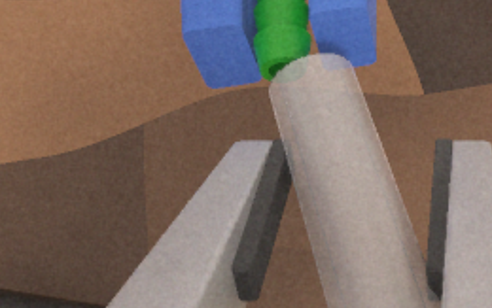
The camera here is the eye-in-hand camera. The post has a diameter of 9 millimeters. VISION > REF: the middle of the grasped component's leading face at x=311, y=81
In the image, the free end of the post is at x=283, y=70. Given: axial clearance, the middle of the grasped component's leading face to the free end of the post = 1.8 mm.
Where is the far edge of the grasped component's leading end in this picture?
x=312, y=106
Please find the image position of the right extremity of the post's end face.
x=306, y=68
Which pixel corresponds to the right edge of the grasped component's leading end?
x=353, y=71
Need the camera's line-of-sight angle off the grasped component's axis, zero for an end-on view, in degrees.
53
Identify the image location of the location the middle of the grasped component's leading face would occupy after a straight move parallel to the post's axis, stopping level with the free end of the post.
x=311, y=71
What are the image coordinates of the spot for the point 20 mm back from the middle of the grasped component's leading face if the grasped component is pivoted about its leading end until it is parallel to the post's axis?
x=317, y=202
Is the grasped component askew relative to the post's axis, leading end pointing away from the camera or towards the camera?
away
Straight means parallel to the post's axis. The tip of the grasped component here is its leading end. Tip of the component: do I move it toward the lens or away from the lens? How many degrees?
Toward the lens, 4°
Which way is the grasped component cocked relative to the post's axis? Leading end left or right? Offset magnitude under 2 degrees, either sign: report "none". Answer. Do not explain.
left
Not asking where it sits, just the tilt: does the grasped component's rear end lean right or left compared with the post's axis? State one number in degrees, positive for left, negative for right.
-12
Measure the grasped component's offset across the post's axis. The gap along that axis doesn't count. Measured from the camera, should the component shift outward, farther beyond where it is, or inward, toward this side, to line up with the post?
Inward
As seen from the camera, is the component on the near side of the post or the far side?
far
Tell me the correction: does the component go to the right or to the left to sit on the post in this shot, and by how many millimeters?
To the left, 4 millimeters
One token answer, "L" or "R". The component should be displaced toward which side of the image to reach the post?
L
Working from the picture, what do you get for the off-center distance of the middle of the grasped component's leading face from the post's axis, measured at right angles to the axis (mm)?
4
